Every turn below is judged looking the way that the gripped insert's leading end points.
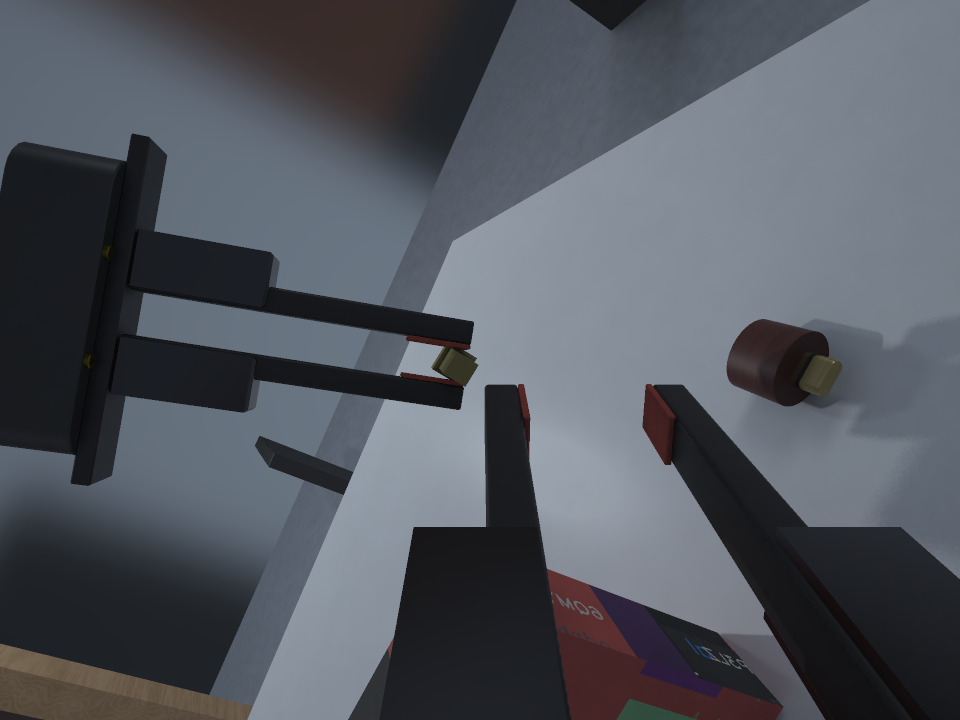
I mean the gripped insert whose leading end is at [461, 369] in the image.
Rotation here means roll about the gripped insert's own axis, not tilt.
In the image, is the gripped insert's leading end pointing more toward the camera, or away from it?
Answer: toward
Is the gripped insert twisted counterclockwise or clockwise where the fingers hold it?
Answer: counterclockwise
